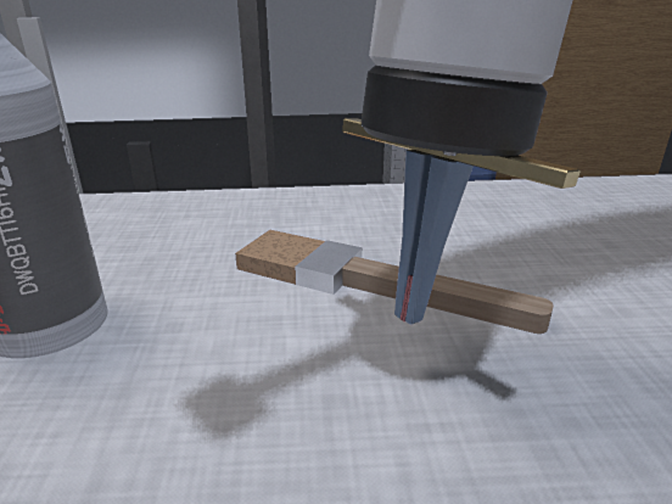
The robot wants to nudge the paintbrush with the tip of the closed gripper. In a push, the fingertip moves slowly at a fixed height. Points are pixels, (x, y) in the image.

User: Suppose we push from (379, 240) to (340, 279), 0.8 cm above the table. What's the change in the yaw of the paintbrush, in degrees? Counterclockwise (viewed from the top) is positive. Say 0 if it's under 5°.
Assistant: 20
